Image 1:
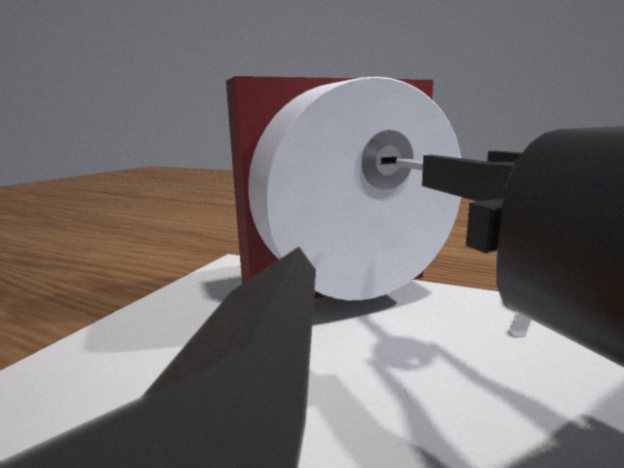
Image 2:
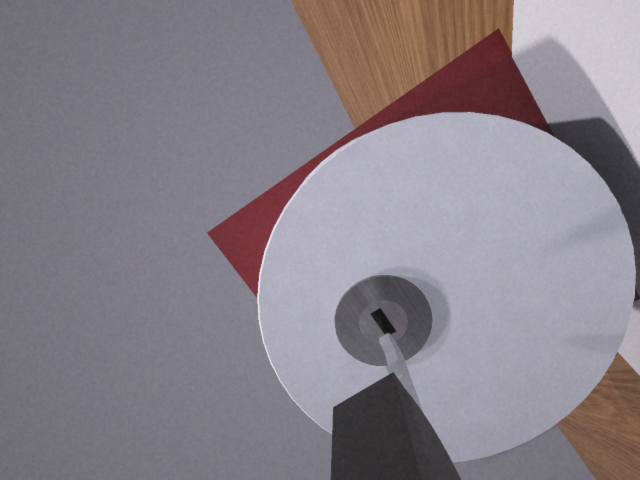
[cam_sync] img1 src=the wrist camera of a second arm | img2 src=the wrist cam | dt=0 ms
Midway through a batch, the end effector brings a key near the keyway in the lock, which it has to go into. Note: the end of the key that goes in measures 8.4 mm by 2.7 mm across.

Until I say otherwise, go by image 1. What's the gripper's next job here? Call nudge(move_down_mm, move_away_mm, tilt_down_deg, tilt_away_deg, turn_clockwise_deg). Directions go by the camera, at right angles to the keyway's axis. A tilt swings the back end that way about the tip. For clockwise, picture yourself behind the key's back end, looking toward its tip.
nudge(0.2, 0.0, 0, 0, 0)
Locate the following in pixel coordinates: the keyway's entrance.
[388, 160]
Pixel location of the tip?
[400, 161]
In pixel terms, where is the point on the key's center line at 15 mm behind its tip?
[420, 164]
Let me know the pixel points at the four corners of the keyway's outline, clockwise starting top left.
[380, 157], [396, 156], [396, 163], [380, 164]
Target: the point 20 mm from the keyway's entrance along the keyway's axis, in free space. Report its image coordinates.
[413, 164]
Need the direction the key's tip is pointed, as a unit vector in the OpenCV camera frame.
[-0.39, -0.24, 0.89]
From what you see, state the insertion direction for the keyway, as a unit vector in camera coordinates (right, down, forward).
[-0.39, -0.24, 0.89]
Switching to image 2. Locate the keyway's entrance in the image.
[383, 322]
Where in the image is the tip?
[388, 339]
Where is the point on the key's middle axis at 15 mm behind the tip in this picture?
[398, 372]
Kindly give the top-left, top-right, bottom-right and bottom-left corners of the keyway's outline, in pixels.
[370, 313], [380, 307], [396, 331], [386, 337]
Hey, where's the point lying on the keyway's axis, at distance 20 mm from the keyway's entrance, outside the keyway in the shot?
[395, 360]
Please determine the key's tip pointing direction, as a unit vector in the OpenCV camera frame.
[0.02, -0.22, 0.97]
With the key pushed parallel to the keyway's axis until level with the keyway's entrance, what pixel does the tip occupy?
[382, 322]
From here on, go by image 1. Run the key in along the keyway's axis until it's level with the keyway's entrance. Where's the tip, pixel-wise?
[388, 160]
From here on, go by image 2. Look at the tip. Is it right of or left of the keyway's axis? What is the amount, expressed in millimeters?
Left, 0.2 mm
